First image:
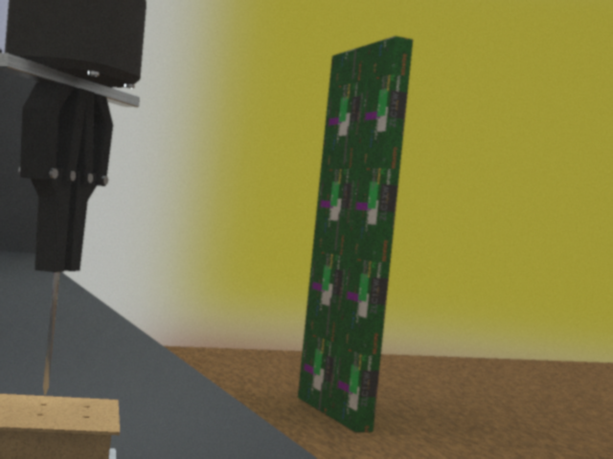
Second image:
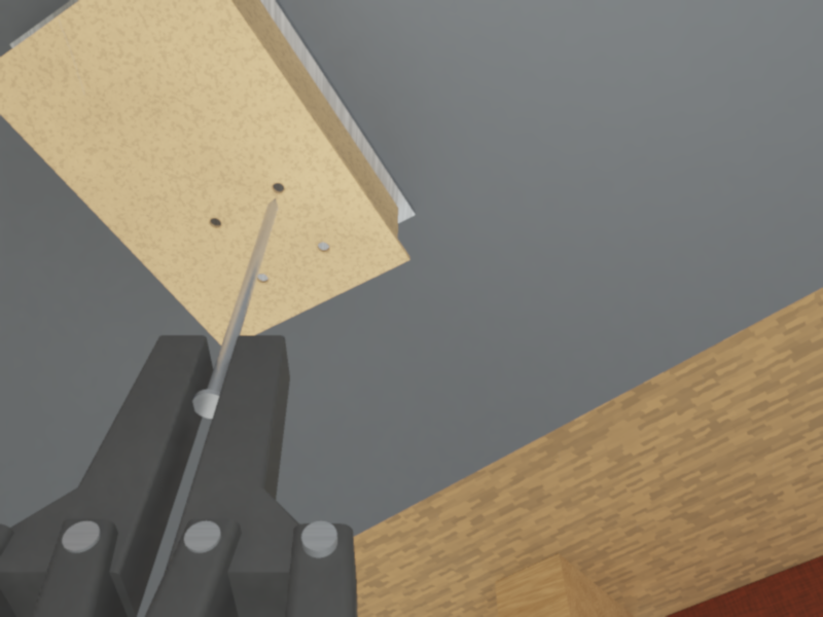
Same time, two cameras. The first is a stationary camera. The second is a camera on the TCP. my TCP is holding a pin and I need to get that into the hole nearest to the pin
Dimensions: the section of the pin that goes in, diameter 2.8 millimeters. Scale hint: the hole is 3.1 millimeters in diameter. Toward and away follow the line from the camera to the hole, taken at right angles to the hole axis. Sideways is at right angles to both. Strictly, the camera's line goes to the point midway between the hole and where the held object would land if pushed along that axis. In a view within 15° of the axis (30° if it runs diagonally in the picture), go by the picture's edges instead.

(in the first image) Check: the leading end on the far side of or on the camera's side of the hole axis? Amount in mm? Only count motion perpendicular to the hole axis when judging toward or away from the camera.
0 mm
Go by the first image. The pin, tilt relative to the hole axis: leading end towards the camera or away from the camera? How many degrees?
0.1 deg away
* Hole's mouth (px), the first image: [43, 404]
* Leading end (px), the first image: [45, 395]
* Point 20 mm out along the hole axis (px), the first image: [47, 363]
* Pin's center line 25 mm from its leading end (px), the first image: [49, 344]
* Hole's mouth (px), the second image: [278, 188]
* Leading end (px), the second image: [275, 198]
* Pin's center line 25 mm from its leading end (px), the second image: [258, 252]
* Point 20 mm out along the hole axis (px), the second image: [265, 228]
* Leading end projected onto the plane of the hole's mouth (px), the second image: [277, 190]
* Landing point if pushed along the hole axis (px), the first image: [44, 404]
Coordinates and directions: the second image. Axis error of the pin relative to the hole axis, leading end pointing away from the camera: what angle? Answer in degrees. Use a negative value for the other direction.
0.0
